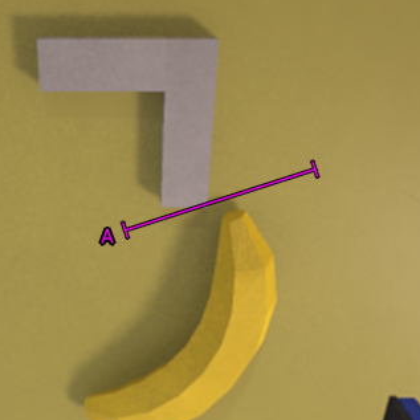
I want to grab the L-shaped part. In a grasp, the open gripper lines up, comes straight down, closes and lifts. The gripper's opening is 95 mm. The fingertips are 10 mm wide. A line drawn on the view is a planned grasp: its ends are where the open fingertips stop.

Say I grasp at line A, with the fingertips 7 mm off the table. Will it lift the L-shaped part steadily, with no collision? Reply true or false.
false
